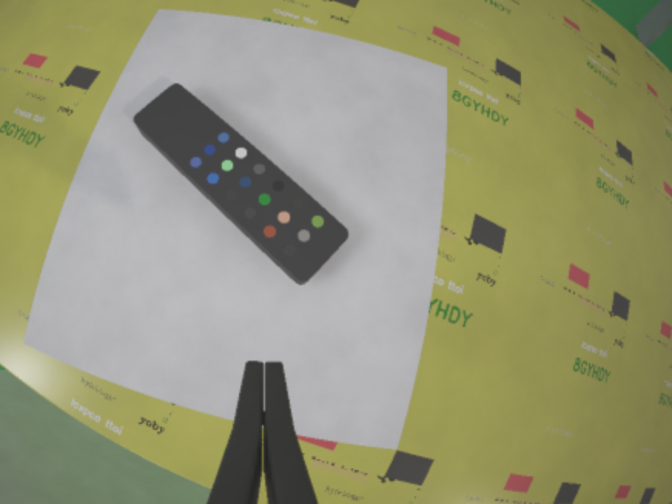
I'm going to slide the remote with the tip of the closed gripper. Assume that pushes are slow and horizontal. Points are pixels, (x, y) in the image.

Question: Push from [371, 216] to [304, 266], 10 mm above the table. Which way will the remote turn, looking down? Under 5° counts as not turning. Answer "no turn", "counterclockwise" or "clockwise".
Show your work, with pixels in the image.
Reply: In the image, it goes mostly left.
The center of mass is at [232, 175].
The push's line passes below the center of mass.
Pushing left, below the center of mass, turns it clockwise.
Answer: clockwise
